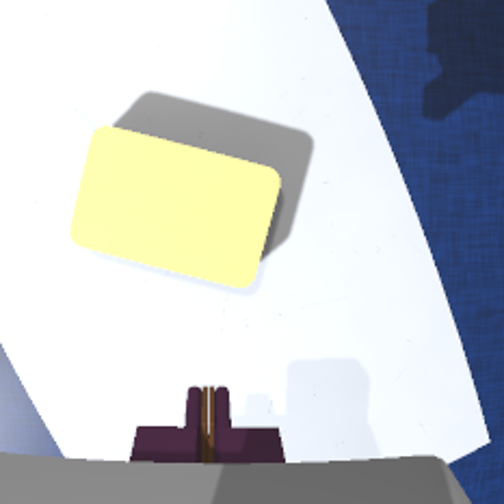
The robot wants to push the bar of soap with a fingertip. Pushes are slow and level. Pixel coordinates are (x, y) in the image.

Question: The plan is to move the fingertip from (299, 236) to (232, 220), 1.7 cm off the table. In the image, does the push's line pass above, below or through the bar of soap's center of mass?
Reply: Through it

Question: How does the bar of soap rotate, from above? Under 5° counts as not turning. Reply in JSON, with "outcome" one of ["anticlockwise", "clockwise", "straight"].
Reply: {"outcome": "straight"}
